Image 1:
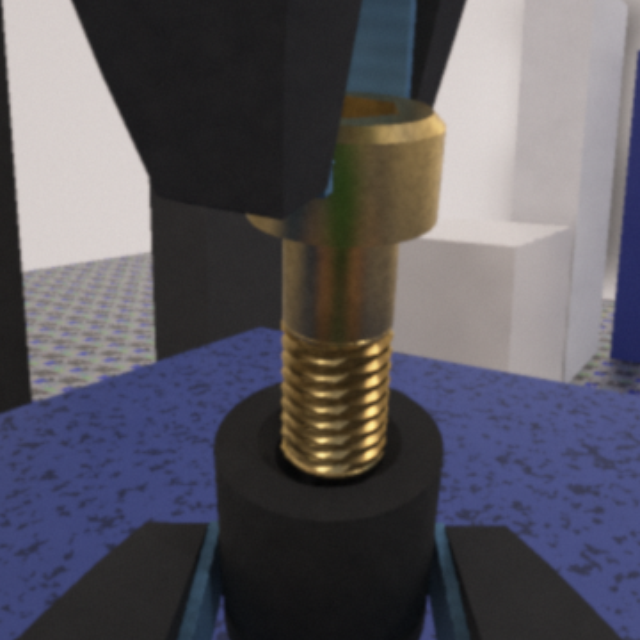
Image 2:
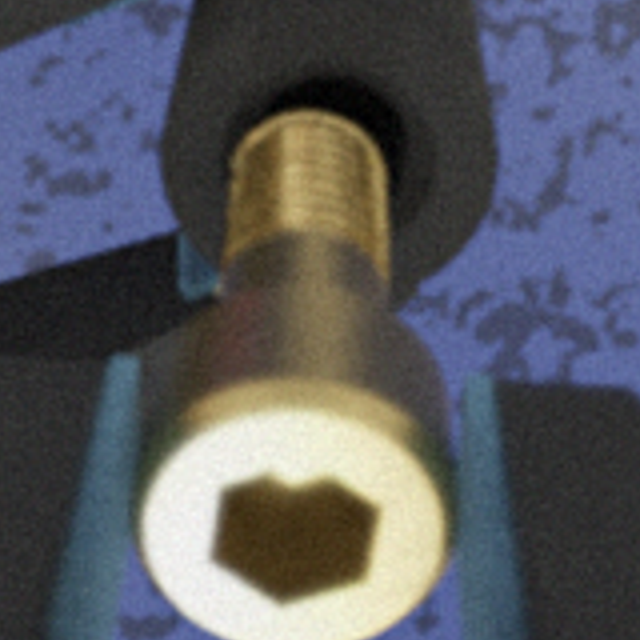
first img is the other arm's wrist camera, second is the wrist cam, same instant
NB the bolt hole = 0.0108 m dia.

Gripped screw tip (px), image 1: (333, 446)
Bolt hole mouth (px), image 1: (329, 437)
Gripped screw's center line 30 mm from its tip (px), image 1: (345, 134)
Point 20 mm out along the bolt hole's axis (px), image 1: (334, 248)
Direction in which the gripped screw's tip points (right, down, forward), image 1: [-0.04, 0.91, 0.42]
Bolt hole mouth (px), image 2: (328, 162)
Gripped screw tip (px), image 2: (308, 175)
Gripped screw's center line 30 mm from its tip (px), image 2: (295, 502)
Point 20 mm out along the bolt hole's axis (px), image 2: (323, 350)
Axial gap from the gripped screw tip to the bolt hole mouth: 0.02 cm
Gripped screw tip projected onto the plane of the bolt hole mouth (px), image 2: (308, 174)
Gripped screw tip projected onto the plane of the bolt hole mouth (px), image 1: (333, 448)
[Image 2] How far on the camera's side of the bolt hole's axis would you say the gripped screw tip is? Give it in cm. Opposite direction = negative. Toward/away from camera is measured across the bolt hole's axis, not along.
-0.10
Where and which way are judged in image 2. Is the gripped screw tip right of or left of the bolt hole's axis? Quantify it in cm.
Left, 0.13 cm
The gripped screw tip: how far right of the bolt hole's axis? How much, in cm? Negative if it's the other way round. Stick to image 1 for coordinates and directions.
0.04
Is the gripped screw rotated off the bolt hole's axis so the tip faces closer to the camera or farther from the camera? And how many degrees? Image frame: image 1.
0°
